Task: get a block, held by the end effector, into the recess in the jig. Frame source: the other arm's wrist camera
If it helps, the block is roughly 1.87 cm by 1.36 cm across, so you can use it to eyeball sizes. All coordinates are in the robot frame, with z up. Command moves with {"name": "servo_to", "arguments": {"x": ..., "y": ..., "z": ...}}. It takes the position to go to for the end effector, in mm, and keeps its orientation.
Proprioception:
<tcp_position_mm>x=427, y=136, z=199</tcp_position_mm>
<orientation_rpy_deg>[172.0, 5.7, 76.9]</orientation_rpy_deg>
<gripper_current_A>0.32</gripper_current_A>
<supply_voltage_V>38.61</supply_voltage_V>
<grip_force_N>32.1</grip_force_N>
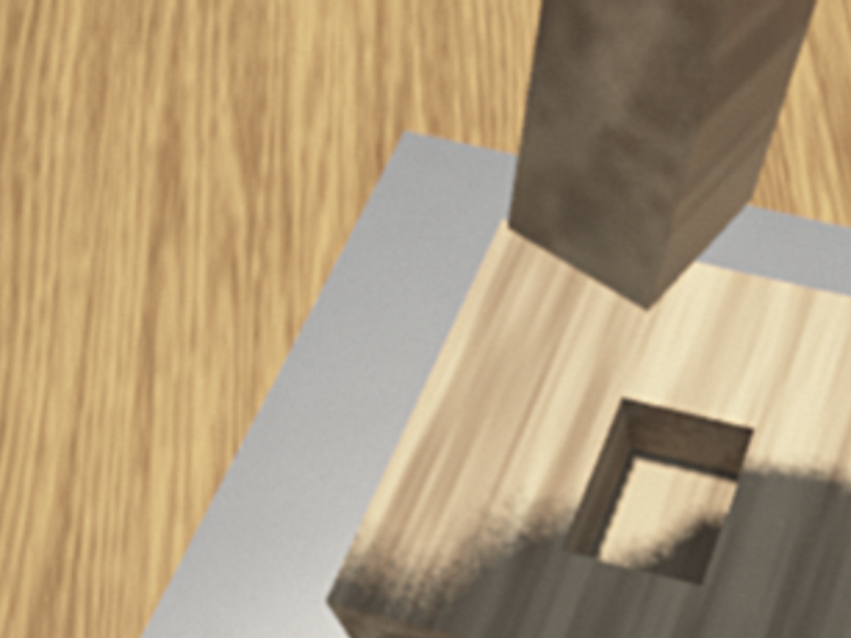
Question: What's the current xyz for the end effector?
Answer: x=427, y=136, z=199

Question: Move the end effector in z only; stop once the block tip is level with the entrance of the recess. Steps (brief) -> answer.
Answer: Now at x=427, y=136, z=199
Move by x=0, y=0, z=-45
x: 427 + 0 = 427
y: 136 + 0 = 136
z: 199 - 45 = 154
Final answer: {"name": "servo_to", "arguments": {"x": 427, "y": 136, "z": 154}}

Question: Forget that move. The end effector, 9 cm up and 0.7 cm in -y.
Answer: {"name": "servo_to", "arguments": {"x": 427, "y": 129, "z": 289}}
